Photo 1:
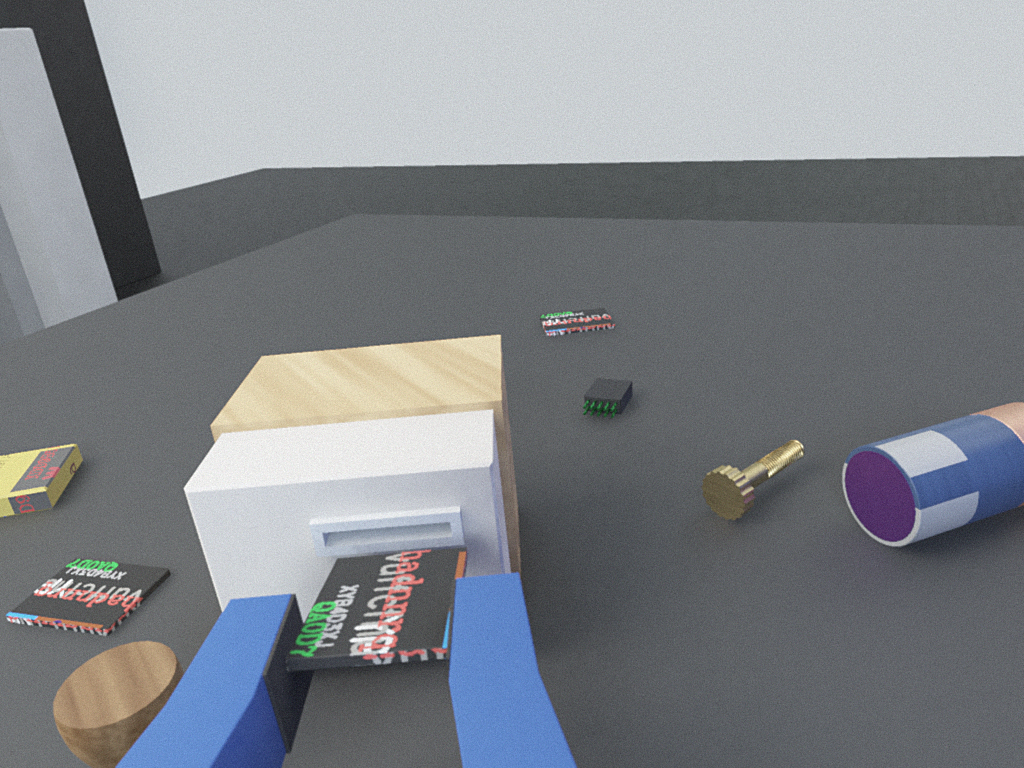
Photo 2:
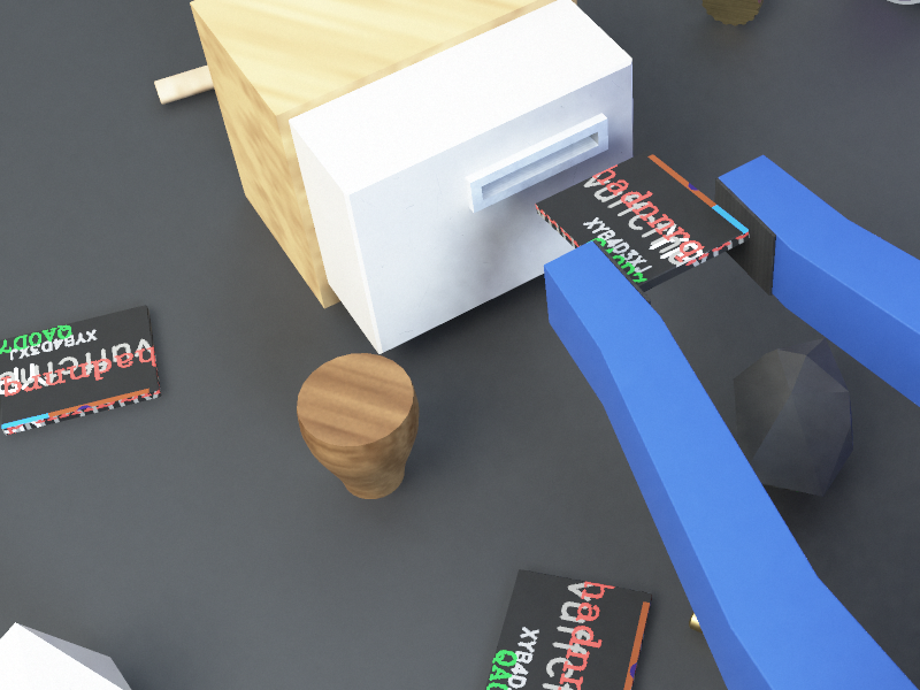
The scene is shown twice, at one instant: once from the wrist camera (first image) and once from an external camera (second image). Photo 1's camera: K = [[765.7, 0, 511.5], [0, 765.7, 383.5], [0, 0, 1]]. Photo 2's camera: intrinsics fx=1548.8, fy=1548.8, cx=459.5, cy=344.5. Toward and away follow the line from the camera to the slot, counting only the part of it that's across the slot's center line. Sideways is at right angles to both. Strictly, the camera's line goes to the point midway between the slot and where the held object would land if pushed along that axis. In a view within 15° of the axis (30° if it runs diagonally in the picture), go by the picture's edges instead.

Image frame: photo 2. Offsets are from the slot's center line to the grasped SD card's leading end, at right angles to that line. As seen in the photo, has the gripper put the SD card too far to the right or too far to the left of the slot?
It has put it too far to the right.
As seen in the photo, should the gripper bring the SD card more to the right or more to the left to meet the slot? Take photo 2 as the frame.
It should bring it more to the left.
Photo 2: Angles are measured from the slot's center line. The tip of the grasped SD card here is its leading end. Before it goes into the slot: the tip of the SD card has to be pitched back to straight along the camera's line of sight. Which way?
Toward the lens
